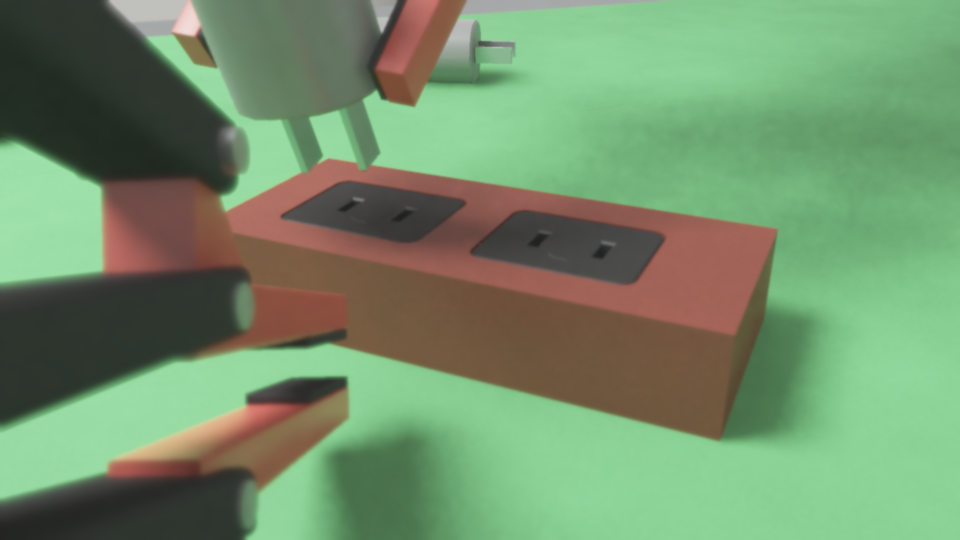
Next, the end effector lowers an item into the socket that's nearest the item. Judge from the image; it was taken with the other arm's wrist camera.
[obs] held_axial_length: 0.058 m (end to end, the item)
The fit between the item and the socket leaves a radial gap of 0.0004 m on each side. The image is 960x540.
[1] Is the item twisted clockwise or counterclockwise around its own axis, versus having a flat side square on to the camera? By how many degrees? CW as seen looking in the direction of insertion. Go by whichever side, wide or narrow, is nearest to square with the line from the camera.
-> 35.8 degrees clockwise
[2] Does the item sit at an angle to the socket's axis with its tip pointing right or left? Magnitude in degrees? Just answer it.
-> 14.2 degrees right
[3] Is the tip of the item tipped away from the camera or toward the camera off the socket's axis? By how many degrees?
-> 6.3 degrees away
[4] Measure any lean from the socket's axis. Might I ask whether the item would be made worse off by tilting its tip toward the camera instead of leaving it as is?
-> No
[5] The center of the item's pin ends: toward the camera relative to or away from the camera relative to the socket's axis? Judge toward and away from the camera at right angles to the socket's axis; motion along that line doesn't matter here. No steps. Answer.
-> toward
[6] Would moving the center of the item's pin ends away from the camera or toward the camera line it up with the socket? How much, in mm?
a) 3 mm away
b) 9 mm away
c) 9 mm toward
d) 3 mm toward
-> b
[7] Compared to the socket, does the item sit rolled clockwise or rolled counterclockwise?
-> counterclockwise
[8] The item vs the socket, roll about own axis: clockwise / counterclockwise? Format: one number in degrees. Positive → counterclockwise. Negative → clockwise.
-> 4.3
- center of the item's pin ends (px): [341, 164]
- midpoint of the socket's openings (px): [375, 209]
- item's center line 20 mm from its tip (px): [305, 65]
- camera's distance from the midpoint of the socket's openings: 18.3 cm
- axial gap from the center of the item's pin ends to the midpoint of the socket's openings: 13 mm
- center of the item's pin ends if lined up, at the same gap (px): [371, 148]
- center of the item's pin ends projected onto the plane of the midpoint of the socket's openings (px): [346, 228]
